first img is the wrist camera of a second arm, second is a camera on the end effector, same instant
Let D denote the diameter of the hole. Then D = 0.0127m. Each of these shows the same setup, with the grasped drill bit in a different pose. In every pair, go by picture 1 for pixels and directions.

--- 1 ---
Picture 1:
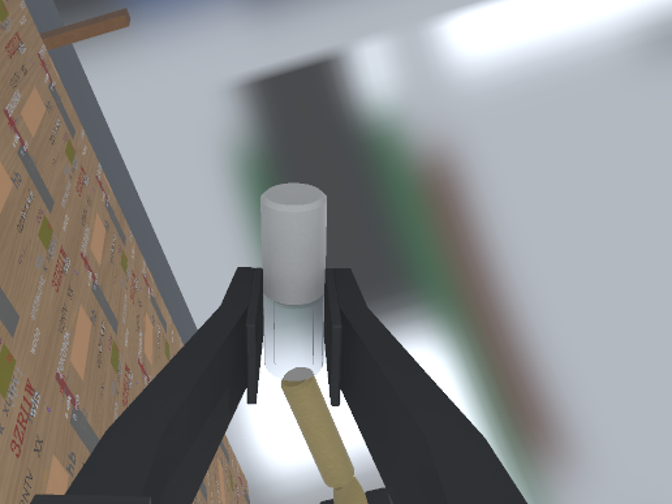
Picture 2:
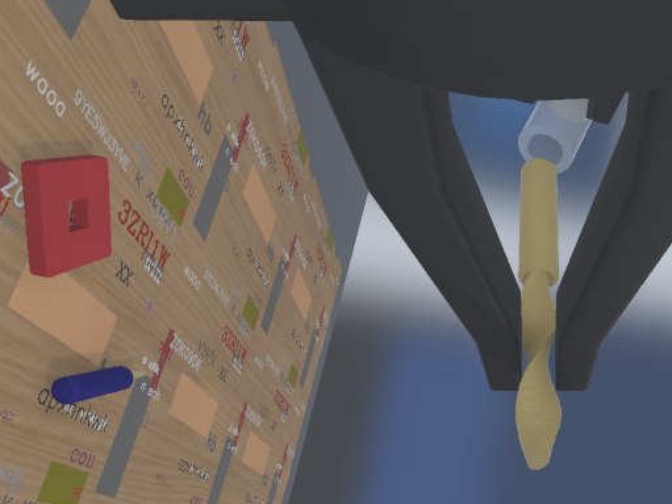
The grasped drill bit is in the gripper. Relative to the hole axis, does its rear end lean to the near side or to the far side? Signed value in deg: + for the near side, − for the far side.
+1.8

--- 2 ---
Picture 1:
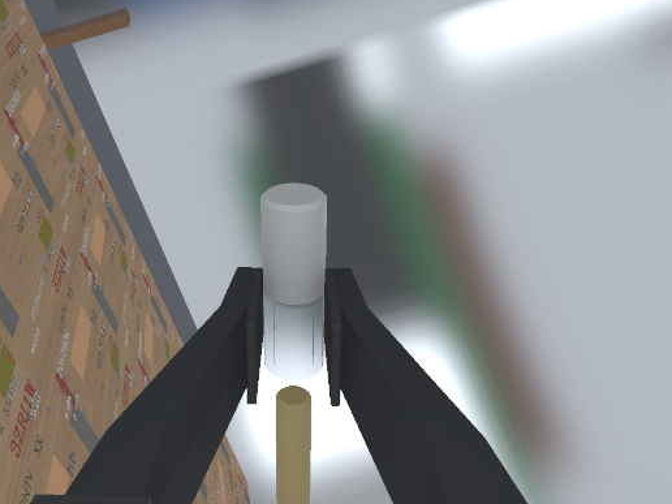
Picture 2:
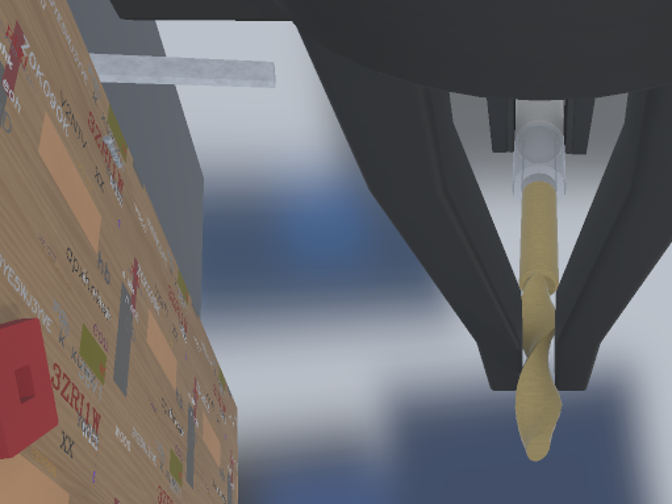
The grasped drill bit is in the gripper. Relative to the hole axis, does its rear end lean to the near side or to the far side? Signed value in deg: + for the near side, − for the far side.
+2.2

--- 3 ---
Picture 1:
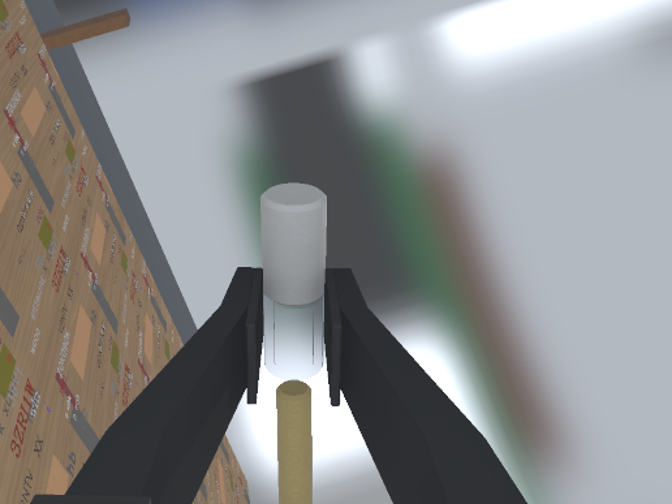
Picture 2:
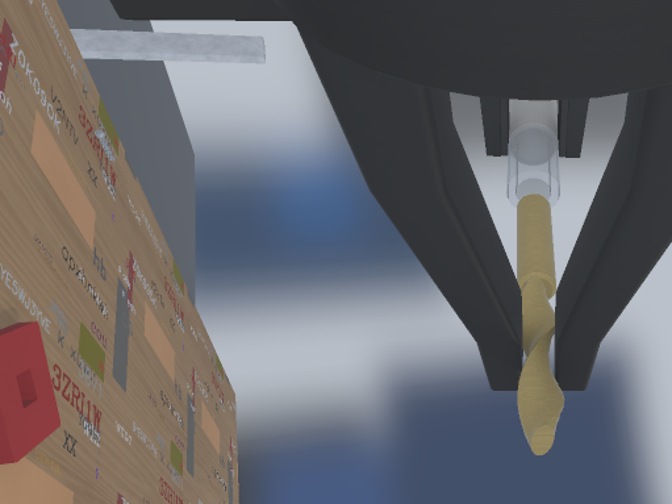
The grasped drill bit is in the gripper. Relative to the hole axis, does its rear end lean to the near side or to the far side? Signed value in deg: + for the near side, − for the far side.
+8.8

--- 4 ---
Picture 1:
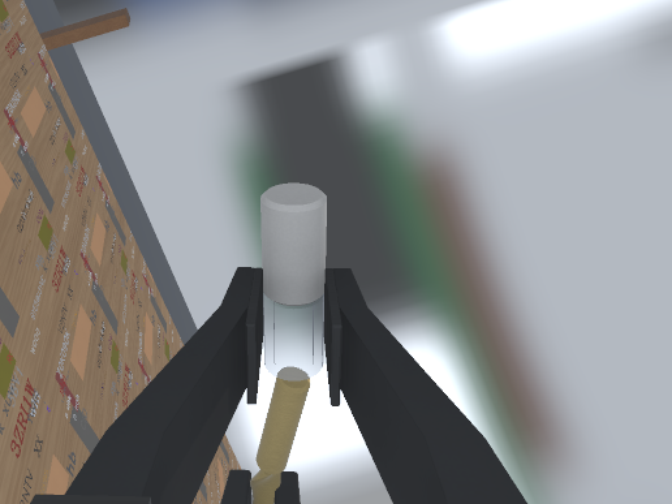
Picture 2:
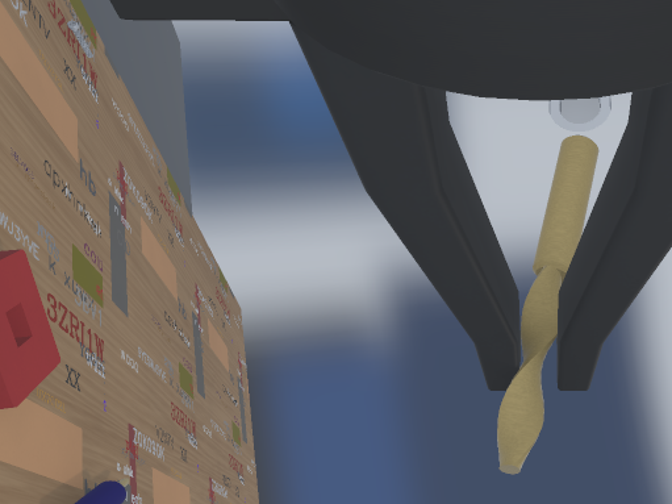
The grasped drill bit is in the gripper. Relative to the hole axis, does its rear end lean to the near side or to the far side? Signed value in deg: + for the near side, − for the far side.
-6.9
